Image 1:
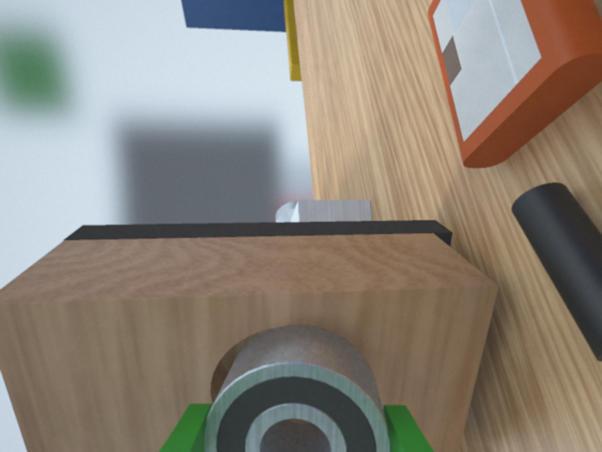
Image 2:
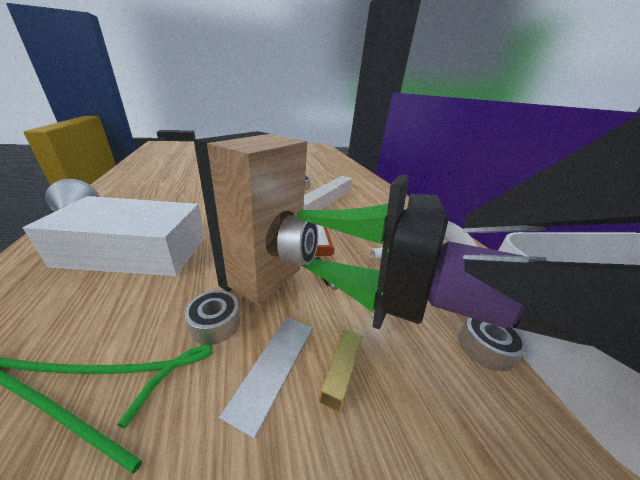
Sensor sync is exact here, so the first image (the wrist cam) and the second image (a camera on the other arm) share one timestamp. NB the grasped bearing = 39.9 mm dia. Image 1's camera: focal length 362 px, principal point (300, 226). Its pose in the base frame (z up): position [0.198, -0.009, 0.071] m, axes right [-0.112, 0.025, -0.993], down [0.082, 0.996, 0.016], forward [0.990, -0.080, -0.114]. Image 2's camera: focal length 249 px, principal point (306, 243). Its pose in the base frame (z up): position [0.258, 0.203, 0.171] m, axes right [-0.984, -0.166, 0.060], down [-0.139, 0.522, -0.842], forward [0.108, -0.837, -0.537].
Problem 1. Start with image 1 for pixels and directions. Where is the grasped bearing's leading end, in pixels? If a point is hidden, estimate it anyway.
(301, 397)
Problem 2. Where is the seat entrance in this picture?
(284, 388)
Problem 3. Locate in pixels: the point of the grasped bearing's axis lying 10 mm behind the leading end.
(298, 422)
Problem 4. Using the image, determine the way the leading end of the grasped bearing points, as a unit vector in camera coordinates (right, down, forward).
[0.07, -0.14, 0.99]
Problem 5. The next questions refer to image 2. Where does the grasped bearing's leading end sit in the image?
(289, 239)
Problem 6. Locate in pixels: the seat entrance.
(282, 234)
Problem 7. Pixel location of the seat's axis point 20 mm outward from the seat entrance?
(301, 242)
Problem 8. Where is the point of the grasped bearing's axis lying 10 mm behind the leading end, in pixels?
(299, 240)
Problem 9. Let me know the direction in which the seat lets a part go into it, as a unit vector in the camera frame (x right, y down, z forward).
[-0.82, -0.35, 0.45]
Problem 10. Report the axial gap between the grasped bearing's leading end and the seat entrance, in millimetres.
5.6
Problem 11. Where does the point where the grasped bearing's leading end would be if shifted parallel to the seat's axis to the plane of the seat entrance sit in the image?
(283, 236)
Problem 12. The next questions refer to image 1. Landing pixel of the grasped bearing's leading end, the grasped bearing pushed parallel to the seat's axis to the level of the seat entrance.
(299, 380)
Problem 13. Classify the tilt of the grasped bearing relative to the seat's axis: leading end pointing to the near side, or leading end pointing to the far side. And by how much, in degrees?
13.4° to the far side
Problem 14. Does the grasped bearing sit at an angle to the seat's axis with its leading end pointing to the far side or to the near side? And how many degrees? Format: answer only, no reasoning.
13.4° to the far side
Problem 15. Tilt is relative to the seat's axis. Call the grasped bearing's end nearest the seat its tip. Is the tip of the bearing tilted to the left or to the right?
The tip is tilted to the right.
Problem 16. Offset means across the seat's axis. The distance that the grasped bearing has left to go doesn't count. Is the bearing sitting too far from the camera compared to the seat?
No
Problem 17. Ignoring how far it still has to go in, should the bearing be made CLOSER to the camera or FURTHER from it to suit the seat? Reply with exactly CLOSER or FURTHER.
FURTHER
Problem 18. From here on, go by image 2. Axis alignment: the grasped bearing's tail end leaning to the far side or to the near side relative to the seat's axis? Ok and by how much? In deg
3.4° to the far side
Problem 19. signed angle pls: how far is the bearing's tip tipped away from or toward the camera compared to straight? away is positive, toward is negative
-3.4°
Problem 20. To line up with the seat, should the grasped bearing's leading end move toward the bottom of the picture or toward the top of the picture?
up
